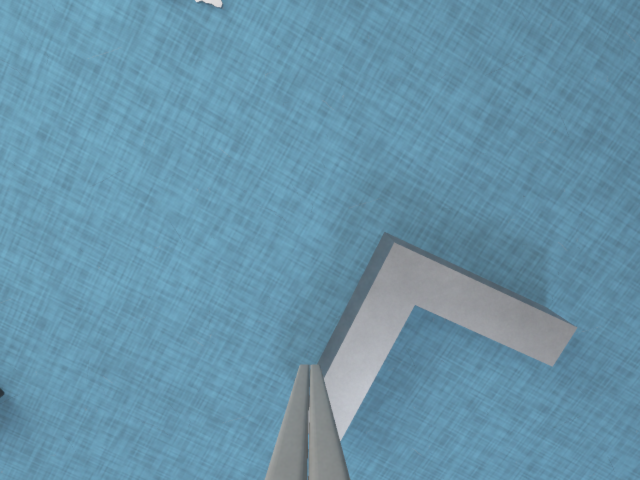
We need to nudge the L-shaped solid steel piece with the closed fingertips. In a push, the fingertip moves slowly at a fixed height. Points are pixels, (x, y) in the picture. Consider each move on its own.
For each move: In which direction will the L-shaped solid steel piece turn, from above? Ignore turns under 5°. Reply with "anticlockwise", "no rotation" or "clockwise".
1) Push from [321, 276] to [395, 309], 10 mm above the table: no rotation
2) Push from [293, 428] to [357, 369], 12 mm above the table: no rotation
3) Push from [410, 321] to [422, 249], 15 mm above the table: no rotation
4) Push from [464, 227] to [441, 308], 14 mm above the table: clockwise
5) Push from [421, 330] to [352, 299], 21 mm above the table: no rotation
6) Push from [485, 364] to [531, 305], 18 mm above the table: anticlockwise
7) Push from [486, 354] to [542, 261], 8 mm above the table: anticlockwise
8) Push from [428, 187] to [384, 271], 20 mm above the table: anticlockwise
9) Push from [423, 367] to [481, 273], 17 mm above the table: anticlockwise
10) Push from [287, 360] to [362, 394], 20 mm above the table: anticlockwise
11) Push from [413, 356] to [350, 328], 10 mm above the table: clockwise
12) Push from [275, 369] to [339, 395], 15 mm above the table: anticlockwise
